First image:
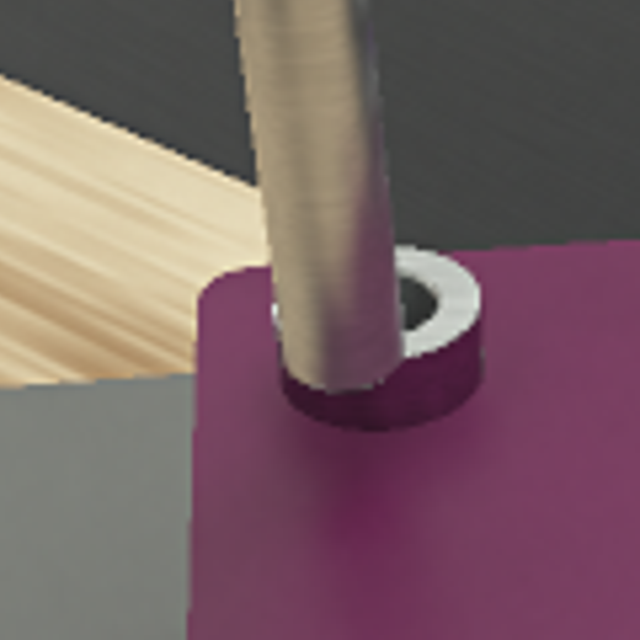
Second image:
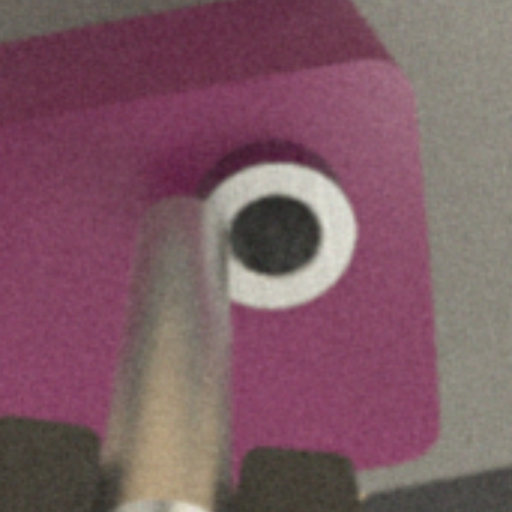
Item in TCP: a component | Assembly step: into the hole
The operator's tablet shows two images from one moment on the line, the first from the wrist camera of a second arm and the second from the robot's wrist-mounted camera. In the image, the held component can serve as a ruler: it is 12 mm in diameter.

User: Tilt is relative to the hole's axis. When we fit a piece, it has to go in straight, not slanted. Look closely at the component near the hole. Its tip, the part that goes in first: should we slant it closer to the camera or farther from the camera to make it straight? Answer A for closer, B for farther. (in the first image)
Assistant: A
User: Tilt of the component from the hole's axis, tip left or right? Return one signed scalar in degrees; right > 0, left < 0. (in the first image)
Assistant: 1
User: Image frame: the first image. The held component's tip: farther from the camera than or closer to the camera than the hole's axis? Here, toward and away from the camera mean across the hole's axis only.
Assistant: closer
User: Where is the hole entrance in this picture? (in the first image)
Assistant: (376, 302)
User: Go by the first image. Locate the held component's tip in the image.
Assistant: (346, 367)
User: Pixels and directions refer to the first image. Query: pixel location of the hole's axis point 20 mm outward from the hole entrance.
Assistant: (362, 131)
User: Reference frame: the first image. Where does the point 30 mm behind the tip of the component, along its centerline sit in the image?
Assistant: (314, 105)
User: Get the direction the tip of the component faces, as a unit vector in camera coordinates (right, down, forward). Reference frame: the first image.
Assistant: [0.02, 0.76, 0.65]
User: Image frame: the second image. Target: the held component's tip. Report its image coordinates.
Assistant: (183, 232)
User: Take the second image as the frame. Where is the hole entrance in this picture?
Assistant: (275, 238)
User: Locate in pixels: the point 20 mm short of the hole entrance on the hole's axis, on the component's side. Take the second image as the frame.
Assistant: (290, 316)
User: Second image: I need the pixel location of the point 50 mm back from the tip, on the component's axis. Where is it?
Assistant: (166, 476)
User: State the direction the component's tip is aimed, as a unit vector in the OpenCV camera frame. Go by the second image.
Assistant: [0.07, -0.38, 0.92]
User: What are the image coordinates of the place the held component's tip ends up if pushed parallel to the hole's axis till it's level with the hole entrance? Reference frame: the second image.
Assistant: (183, 230)
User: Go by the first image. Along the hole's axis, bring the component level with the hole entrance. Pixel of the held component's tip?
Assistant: (346, 370)
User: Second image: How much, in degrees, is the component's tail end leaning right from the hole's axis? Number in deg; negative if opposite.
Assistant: -2
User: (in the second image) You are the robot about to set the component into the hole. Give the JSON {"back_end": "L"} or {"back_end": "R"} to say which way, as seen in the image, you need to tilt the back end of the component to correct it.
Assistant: {"back_end": "R"}
